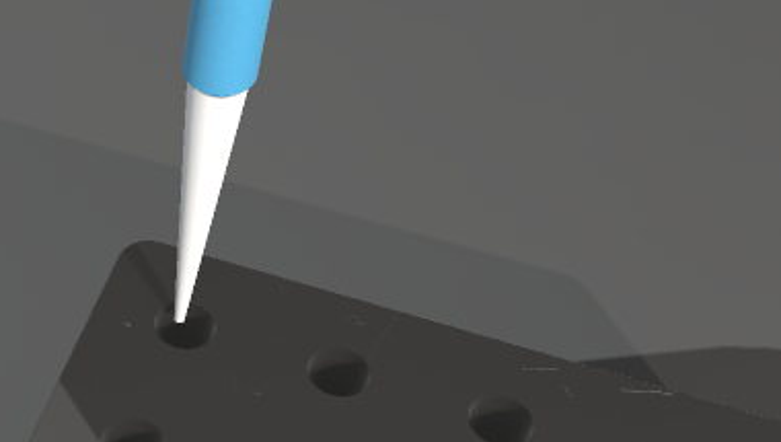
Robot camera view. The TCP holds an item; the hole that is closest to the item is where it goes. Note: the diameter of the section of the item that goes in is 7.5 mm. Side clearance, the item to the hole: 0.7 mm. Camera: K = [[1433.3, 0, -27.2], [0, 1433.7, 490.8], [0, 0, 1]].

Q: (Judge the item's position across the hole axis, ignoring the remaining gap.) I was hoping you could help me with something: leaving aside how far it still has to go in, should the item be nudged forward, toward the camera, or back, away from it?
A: forward

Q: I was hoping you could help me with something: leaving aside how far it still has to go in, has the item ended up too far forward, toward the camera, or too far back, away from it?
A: back

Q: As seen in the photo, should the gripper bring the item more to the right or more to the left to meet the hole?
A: It should bring it more to the right.

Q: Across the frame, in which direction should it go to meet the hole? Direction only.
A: right

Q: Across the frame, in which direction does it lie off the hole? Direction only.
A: left
